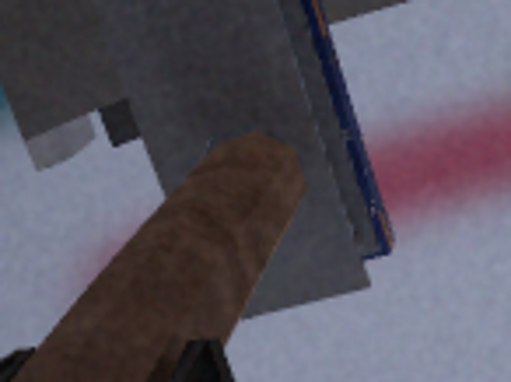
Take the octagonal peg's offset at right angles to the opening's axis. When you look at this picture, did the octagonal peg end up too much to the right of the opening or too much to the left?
right
